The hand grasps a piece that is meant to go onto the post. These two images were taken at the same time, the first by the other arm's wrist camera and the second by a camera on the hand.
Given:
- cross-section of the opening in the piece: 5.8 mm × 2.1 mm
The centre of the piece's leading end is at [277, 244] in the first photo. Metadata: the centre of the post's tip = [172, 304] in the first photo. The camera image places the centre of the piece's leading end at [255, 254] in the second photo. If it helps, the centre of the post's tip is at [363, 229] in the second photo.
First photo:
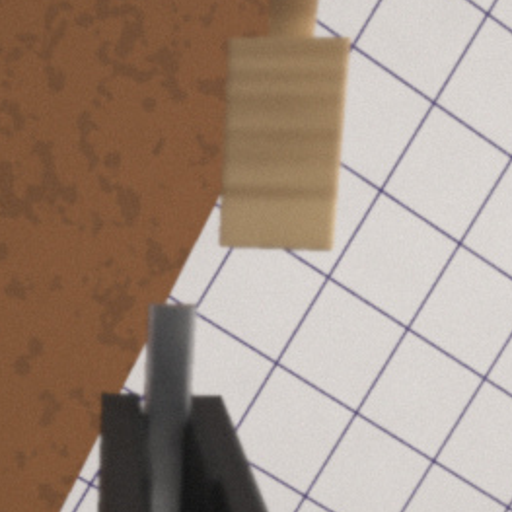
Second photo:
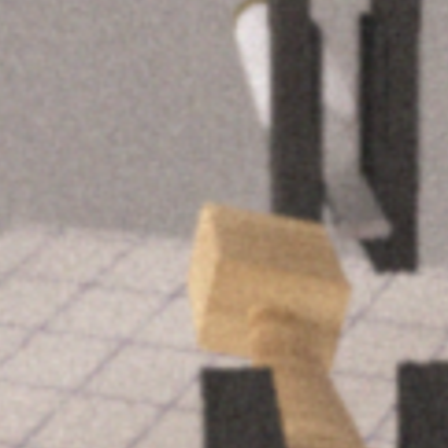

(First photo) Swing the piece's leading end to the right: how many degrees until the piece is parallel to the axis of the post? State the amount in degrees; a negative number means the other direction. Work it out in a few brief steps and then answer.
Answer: Leading end at [277, 244]
20 mm back along its center line: [289, 49]
If it were straight, that would be at [293, 49]
The difference has a component of 3.3 px to the left
At about 9.81 px/mm, that's 3.3 / 9.81 = 0.3 mm
Its tail end leans asin(0.3 / 20) = 1° that way, so its leading end points to the right
Answer: -1
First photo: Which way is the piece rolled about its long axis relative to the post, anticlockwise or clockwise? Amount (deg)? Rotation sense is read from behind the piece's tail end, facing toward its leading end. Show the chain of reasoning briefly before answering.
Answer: Across its leading end, its midline runs from [222, 242] to [333, 246]
Matched to the post, that would run from [222, 244] to [331, 245]
So it's rolled about 14° clockwise
Answer: 14° clockwise
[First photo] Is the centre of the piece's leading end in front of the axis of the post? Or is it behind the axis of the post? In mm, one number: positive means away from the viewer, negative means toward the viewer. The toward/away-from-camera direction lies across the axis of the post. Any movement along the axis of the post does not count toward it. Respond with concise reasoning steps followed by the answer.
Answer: The first photo: leading end at [277, 244], post at [172, 304]
The second photo: leading end at [255, 254], post at [363, 229]
Let g be the gap along the axis, d the offset away from the first photo's camera, and s the offset to the right in the first photo
s ≈ 11.0 mm
In the first photo it looks 7.0 mm out along the axis: 0.98 g + 0.18 d - 0.01 s = 7.0
In the second photo it looks -2.1 mm out along the axis: 0.27 g + 0.82 d - 0.51 s = -2.1
Solving: g = 6.9 mm, d = 2.0 mm
Answer: 2.0
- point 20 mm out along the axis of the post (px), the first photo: [182, 116]
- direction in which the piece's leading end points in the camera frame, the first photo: [-0.01, 0.95, 0.31]
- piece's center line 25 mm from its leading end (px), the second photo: [278, 330]
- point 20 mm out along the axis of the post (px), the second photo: [388, 284]
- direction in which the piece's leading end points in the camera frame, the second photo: [-0.05, -0.36, 0.93]
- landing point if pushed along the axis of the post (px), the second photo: [251, 236]
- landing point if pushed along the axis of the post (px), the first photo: [271, 306]
